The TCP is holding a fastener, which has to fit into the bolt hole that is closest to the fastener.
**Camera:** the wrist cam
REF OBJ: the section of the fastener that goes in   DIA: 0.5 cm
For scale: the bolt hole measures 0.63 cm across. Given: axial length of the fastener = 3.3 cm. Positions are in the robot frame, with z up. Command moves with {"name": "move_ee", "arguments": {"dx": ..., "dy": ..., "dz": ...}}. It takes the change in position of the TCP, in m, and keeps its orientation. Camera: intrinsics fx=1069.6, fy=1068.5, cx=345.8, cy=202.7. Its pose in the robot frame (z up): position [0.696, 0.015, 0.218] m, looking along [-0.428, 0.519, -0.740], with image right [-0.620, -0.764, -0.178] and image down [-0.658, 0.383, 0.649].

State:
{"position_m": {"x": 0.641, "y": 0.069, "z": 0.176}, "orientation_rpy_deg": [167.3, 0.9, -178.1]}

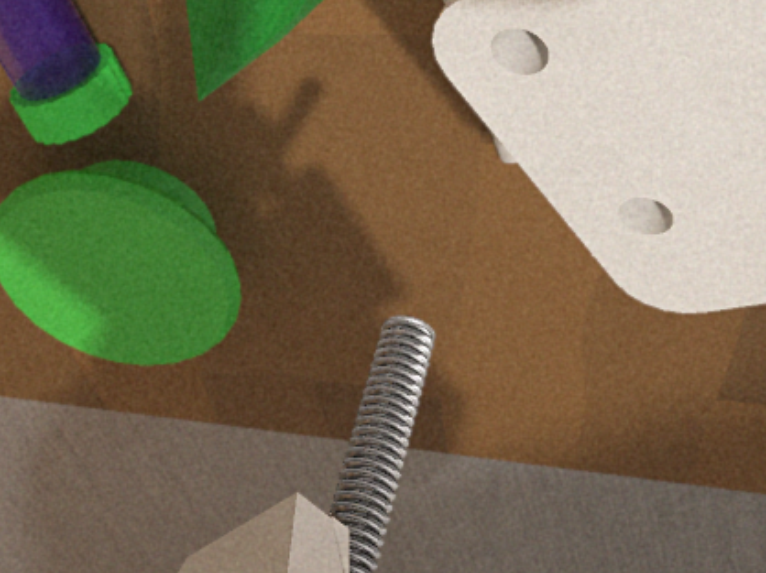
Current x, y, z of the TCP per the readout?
{"x": 0.641, "y": 0.069, "z": 0.176}

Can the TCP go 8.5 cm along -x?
{"name": "move_ee", "arguments": {"dx": -0.085, "dy": 0.000, "dz": 0.000}}
